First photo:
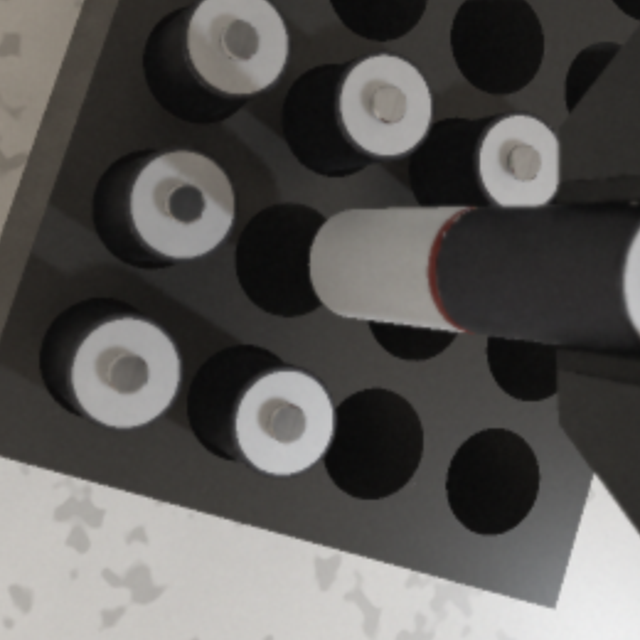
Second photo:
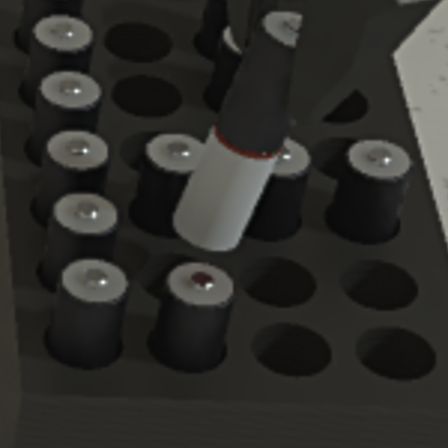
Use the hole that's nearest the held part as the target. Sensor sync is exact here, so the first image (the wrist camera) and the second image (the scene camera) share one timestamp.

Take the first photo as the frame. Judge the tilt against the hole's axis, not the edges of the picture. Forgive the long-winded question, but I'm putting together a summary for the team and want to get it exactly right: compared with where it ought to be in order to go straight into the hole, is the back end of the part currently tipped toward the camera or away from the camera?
Away
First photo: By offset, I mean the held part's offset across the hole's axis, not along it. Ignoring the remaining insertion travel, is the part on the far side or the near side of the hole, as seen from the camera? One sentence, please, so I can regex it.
It is on the far side.
